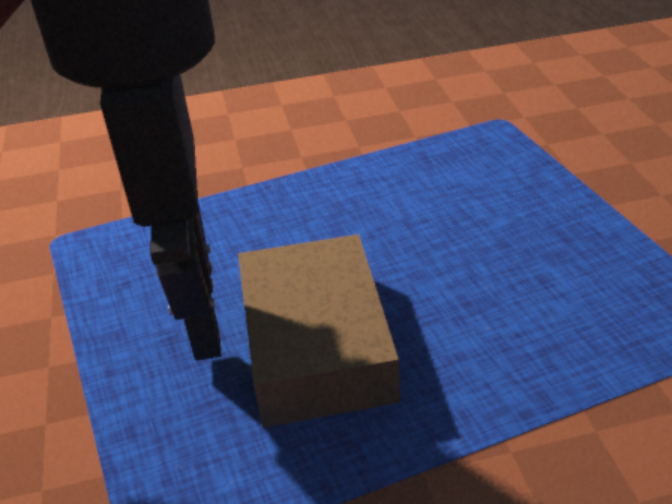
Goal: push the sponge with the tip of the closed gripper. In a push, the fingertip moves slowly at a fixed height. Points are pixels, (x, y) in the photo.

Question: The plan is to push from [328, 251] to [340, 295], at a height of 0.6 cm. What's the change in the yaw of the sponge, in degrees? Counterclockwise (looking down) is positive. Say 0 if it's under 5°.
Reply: -8
